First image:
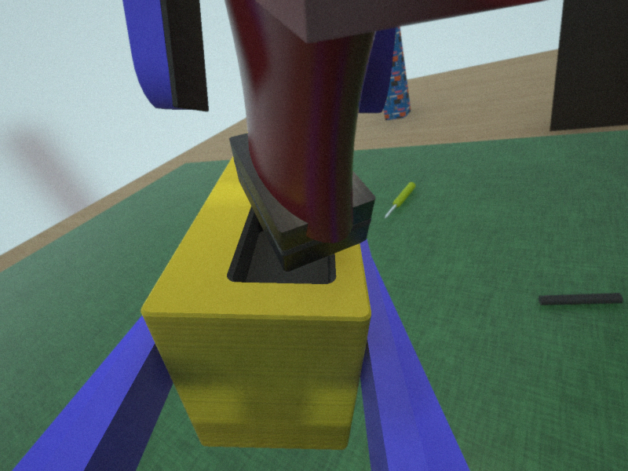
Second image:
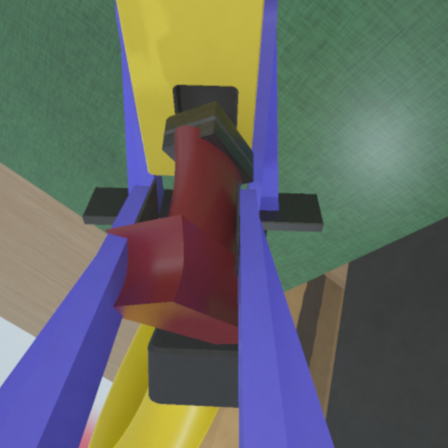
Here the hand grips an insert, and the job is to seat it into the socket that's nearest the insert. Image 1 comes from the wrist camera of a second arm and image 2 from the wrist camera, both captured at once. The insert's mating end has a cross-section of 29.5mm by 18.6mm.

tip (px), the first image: (297, 211)
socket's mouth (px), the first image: (287, 234)
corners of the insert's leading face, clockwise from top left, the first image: (241, 185), (307, 165), (363, 242), (285, 272)
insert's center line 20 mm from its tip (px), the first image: (294, 134)
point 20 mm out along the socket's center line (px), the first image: (284, 152)
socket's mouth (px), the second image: (206, 127)
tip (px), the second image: (212, 134)
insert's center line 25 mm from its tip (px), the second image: (208, 198)
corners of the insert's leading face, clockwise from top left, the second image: (168, 116), (216, 100), (252, 150), (209, 161)
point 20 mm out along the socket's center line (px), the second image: (202, 164)
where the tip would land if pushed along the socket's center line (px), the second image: (213, 124)
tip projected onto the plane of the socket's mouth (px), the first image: (298, 231)
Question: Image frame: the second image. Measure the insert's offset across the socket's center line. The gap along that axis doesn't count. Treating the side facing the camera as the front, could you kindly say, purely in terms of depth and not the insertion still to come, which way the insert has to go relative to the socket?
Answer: Toward the back
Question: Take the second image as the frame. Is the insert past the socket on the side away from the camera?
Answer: No
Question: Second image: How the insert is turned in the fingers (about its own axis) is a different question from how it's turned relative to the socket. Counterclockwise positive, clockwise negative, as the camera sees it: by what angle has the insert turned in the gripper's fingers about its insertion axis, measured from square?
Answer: 27°
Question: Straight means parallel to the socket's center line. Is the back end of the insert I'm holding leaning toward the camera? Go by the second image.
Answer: No.
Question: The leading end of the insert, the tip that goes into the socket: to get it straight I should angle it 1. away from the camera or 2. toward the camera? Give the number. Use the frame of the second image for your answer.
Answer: 1
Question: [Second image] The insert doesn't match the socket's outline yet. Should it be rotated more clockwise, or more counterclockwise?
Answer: It should be rotated more clockwise.
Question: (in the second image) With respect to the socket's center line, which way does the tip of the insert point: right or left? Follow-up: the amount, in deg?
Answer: 1 deg left
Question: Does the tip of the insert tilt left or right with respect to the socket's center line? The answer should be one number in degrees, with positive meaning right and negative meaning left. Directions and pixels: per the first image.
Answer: 1
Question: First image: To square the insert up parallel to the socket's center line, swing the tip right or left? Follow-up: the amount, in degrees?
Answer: 1 deg left
